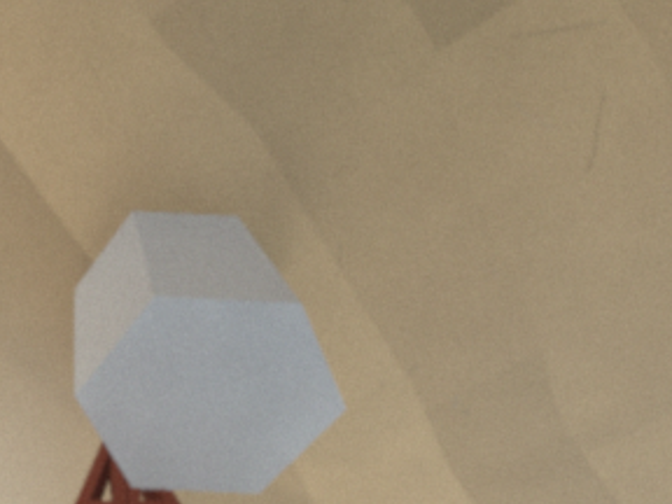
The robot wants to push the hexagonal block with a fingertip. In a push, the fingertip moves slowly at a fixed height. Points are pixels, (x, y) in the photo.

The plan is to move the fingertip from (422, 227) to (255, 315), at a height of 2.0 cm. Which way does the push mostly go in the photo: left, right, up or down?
left

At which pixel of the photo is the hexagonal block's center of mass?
(189, 339)

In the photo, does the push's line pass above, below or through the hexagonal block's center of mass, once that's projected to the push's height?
Through it

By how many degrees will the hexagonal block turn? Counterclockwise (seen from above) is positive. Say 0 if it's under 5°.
0
